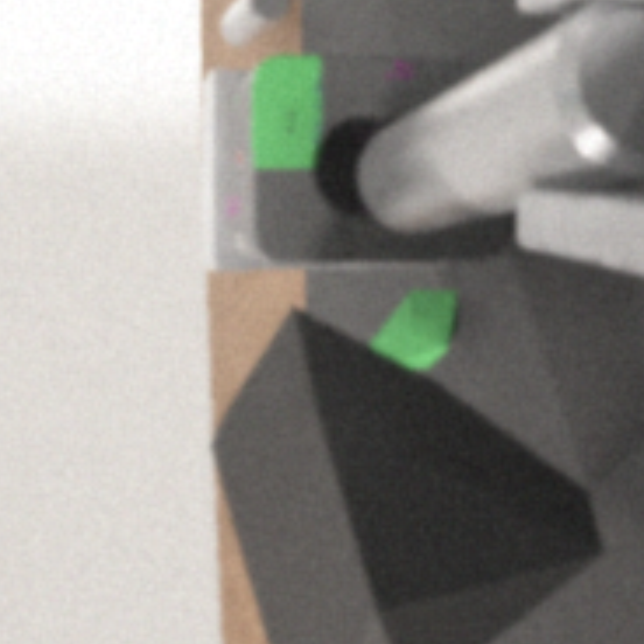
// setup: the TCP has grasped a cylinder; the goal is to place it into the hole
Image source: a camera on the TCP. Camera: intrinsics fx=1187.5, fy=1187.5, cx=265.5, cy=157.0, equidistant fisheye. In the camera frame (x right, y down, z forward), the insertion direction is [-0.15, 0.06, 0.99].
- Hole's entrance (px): [371, 165]
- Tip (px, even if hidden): [409, 178]
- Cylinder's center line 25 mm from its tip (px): [453, 160]
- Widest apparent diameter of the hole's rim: 108 px
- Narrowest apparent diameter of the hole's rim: 104 px
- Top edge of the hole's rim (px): [370, 112]
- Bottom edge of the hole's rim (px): [371, 220]
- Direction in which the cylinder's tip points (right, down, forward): [-0.15, 0.13, 0.98]
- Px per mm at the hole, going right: 5.3
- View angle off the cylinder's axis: 17 degrees
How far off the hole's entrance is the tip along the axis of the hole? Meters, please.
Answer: Hard to tell from nearly end-on: roughly 0.008 to 0.030 m. A side view would help.
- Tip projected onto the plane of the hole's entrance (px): [390, 181]
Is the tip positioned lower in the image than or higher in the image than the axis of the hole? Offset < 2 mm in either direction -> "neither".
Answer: Lower
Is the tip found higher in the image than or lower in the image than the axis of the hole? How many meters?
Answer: 0.003 m lower
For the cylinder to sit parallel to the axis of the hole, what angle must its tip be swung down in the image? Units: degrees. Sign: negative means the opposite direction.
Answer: -4
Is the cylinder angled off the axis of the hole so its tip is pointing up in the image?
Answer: No
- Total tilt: 4 degrees
